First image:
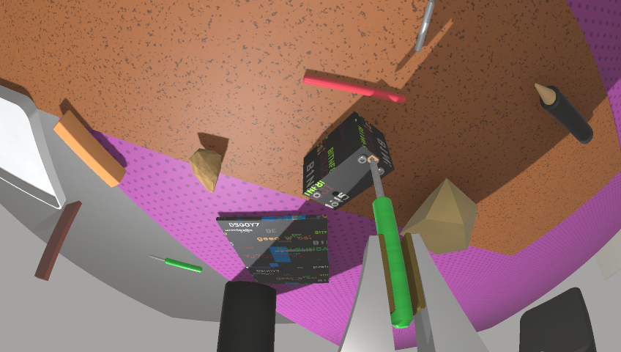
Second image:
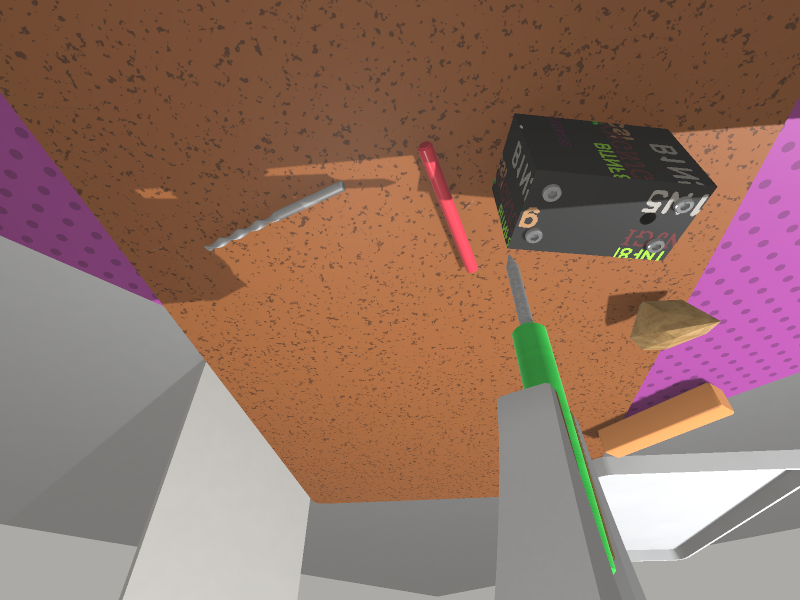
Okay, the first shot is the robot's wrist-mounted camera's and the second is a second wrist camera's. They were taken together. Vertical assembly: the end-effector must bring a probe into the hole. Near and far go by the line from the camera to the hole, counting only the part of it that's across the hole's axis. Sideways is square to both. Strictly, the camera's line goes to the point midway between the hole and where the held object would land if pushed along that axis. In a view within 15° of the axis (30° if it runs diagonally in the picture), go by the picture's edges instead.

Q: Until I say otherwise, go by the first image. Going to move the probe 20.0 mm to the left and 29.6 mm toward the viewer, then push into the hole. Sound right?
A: No. That move goes the wrong way. Move the probe 20.0 mm to the left and 29.6 mm away from the viewer. Then slide it straight in.
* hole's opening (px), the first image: (335, 193)
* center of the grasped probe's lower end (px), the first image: (371, 157)
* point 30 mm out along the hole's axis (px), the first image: (339, 242)
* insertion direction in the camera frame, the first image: [0.00, -0.73, 0.68]
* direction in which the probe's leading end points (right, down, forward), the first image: [0.00, -0.73, 0.68]
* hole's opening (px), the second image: (647, 218)
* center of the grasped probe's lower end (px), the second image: (509, 255)
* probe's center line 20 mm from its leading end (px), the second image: (524, 315)
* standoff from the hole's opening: 6.4 mm
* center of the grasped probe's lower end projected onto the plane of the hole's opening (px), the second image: (505, 238)
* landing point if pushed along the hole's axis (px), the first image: (369, 147)
